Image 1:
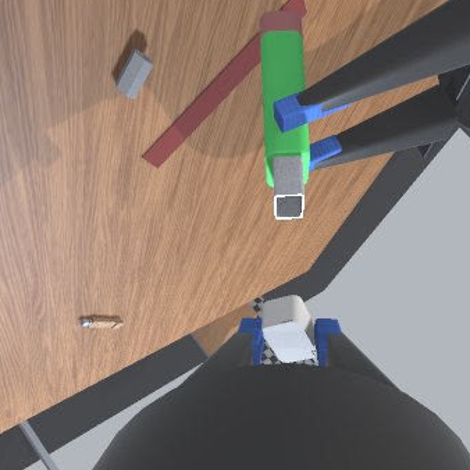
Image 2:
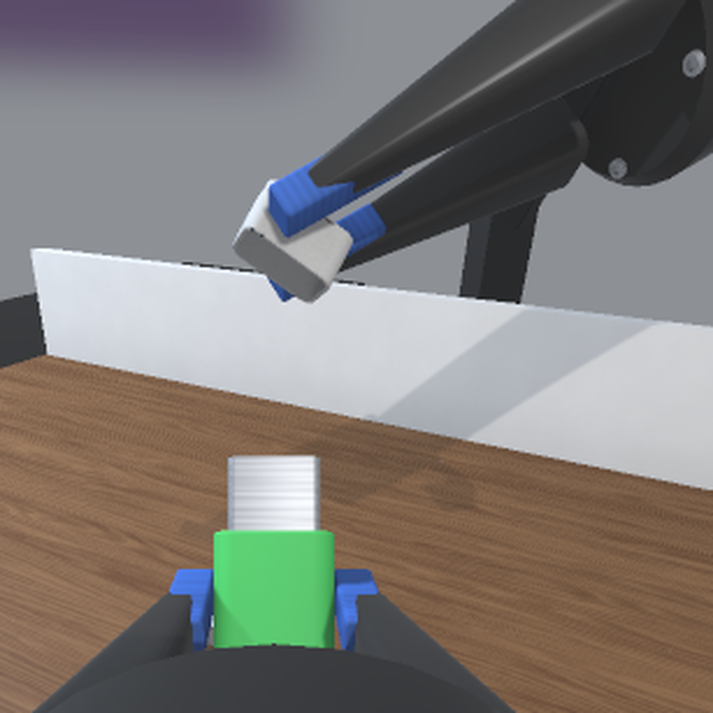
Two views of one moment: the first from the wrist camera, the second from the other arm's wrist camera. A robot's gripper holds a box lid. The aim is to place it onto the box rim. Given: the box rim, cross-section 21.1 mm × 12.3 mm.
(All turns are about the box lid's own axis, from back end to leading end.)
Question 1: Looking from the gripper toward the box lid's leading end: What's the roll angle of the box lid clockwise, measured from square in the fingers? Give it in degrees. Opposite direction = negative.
-21
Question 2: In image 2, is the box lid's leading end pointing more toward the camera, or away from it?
Toward
